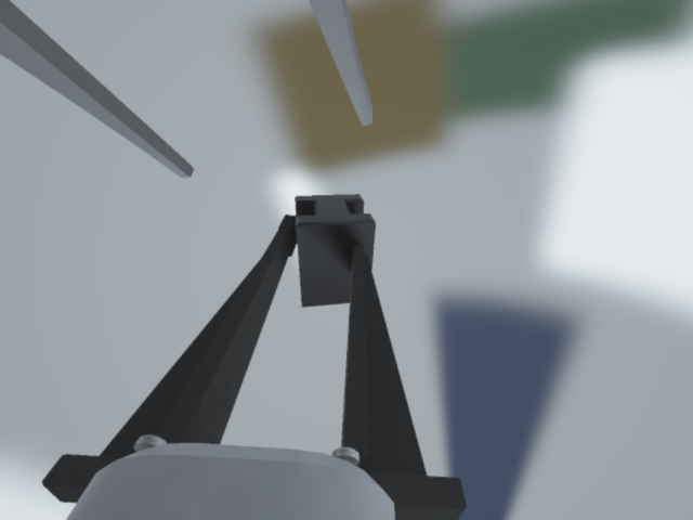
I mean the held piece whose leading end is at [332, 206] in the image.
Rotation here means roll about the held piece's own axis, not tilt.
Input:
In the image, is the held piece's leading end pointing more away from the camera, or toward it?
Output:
toward
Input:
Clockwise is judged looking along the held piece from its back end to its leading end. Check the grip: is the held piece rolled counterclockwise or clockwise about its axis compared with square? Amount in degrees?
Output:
11.6° clockwise
